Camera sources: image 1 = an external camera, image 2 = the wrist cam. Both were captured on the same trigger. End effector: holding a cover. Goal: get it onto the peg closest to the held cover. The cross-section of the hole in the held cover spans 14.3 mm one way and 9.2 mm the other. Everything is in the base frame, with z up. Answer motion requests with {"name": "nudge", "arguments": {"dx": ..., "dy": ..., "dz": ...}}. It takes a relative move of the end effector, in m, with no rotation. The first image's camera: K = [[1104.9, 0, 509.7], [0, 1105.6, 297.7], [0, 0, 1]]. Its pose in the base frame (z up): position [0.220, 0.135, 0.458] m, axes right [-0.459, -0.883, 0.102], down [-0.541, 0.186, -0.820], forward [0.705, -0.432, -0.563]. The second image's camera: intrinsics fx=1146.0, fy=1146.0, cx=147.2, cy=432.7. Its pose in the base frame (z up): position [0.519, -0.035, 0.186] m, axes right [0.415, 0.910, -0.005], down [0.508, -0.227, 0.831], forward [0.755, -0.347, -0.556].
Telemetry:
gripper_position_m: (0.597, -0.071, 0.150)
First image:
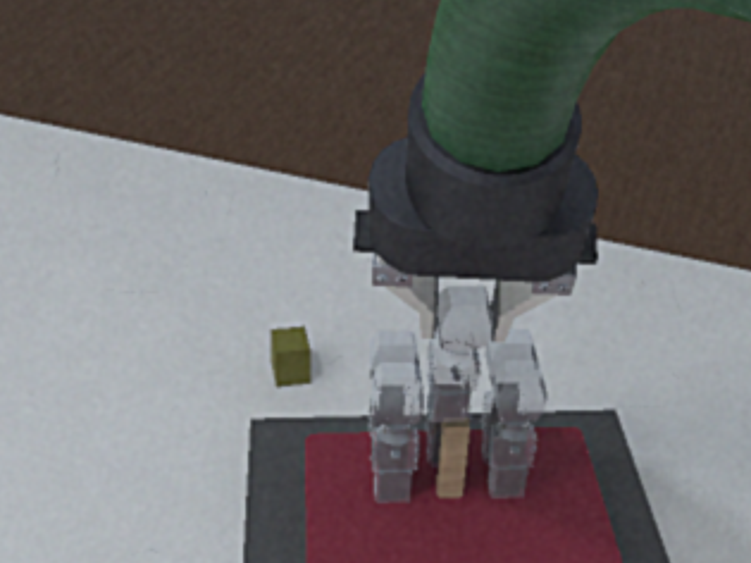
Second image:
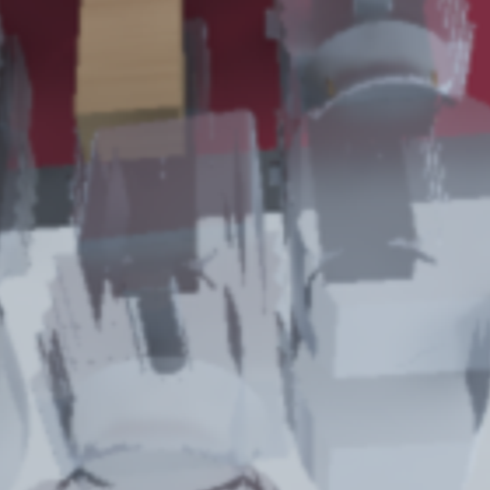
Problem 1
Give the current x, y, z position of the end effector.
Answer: (0.597, -0.071, 0.150)

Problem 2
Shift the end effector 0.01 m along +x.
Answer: {"name": "nudge", "arguments": {"dx": 0.010, "dy": 0.000, "dz": 0.000}}
